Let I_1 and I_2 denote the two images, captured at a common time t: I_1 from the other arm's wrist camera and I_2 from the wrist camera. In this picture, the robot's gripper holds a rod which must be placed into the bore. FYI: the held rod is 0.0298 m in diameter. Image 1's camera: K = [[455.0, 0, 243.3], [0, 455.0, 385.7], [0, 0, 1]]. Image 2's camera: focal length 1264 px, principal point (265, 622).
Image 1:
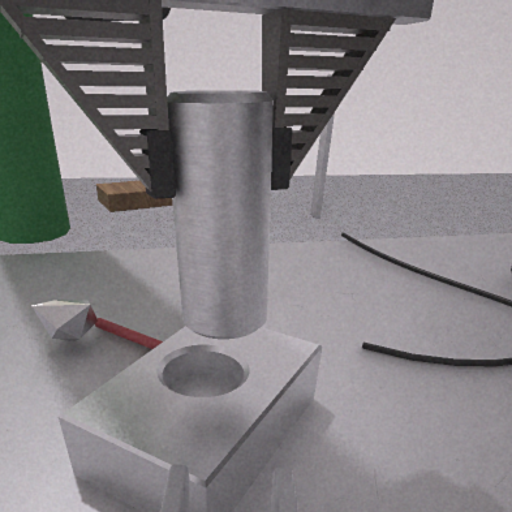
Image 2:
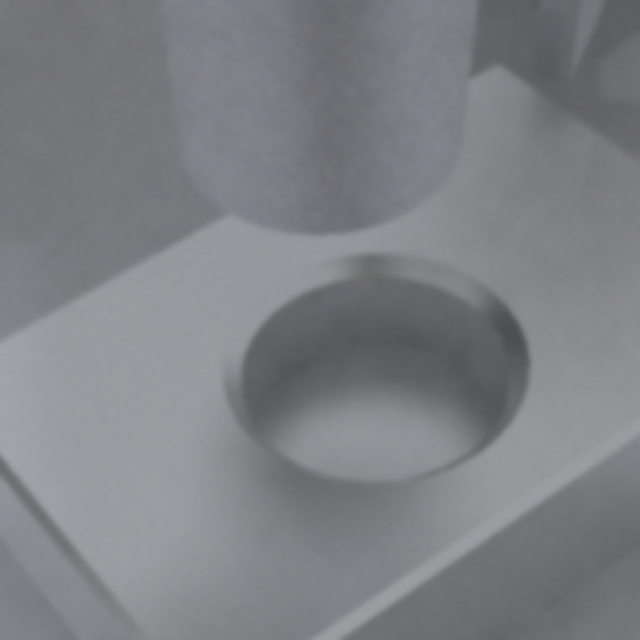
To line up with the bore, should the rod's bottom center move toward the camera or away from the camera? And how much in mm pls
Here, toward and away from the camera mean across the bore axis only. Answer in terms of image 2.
toward, 8.4 mm
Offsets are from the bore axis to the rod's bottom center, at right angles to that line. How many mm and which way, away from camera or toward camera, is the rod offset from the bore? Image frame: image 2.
8.4 mm away from the camera.
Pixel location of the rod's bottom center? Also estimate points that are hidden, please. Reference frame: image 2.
(321, 145)
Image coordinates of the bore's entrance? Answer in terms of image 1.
(203, 368)
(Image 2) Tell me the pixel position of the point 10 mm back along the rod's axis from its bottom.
(320, 65)
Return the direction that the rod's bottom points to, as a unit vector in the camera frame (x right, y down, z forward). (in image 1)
[0.00, 0.82, 0.57]
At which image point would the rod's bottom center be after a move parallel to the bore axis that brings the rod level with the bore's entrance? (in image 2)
(327, 312)
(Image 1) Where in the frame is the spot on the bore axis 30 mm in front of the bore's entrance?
(202, 299)
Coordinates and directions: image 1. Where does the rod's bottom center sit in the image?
(225, 321)
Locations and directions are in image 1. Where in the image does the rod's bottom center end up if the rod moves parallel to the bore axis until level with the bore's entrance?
(224, 377)
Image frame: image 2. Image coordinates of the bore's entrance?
(374, 361)
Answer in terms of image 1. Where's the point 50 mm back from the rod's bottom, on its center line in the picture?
(220, 167)
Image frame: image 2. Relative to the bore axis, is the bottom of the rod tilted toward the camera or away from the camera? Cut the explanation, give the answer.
away
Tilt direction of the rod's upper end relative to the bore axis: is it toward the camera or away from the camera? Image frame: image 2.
toward
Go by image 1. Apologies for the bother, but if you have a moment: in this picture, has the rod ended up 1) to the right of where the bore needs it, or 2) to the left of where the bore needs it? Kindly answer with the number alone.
1
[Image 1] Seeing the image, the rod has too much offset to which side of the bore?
The right
